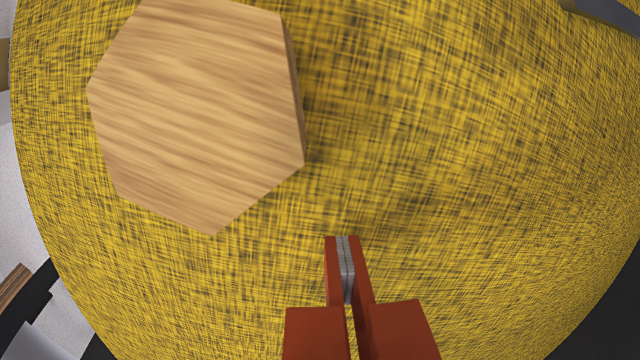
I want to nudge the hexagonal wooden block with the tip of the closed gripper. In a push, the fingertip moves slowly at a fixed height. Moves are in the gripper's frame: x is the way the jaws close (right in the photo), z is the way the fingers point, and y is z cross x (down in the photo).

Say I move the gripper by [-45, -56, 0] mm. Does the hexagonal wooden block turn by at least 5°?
No.

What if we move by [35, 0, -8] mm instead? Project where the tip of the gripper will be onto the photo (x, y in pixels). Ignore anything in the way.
[433, 259]

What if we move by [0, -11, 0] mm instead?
[341, 229]
